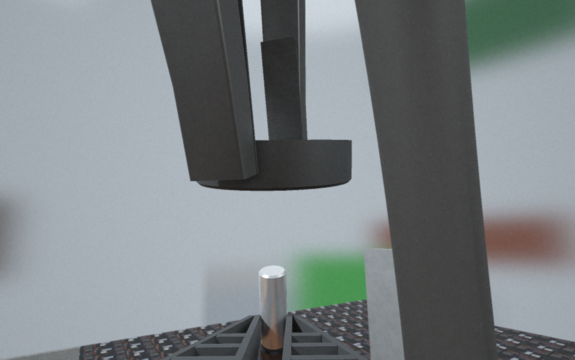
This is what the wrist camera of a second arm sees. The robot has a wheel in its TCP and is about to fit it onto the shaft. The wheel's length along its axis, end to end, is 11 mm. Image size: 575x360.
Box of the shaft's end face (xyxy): [260, 265, 284, 275]

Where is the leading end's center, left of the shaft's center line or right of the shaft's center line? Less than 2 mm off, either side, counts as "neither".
neither

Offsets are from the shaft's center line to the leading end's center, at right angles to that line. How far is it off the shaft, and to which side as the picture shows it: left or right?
1.5 mm to the right
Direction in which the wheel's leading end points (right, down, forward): [0.01, 0.99, 0.11]
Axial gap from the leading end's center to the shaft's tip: 29.3 mm
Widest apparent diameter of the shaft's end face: 24 px
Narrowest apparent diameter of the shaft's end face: 10 px
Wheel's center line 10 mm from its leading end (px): (274, 146)

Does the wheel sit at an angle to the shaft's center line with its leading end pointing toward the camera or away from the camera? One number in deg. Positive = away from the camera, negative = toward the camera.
-1.6

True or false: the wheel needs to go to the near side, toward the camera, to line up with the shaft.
False
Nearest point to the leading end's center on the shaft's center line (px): (269, 179)
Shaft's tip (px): (272, 270)
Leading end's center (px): (274, 180)
